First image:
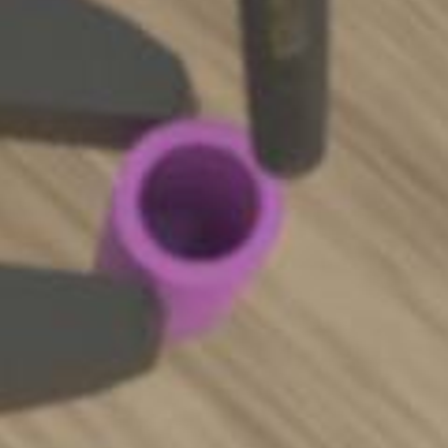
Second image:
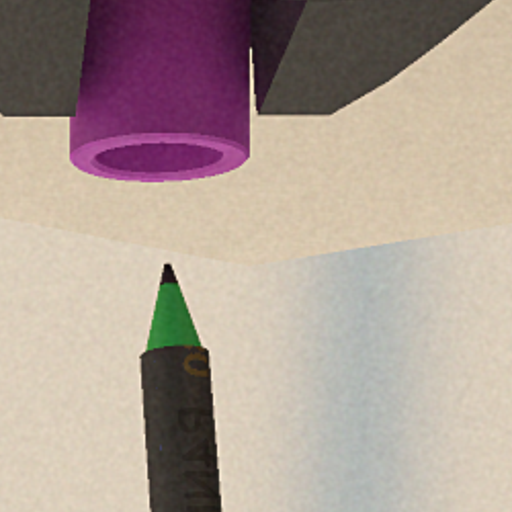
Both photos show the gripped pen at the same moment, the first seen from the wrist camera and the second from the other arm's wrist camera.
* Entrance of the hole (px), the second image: [158, 161]
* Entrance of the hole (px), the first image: [199, 201]
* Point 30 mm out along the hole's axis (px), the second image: [156, 428]
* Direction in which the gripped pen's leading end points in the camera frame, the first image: [0.17, 0.23, 0.96]
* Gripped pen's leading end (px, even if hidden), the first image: [289, 175]
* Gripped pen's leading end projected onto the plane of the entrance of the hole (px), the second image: [168, 180]
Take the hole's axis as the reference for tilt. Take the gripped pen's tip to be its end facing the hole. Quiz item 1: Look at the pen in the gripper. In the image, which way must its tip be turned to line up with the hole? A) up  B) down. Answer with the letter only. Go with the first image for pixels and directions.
A
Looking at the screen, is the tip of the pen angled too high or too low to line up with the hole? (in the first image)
Too low
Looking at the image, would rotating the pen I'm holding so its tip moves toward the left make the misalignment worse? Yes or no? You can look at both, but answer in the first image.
No
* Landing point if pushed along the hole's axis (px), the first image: [276, 194]
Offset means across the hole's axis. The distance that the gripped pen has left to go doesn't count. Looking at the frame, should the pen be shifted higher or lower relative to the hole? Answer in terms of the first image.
Lower
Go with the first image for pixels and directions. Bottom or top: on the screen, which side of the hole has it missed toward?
top
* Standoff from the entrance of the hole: 10.1 mm
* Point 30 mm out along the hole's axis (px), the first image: [230, 139]
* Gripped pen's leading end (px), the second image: [167, 264]
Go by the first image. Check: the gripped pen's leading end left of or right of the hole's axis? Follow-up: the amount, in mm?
8.9 mm right
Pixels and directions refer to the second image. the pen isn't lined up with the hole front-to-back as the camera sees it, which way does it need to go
forward, toward the camera
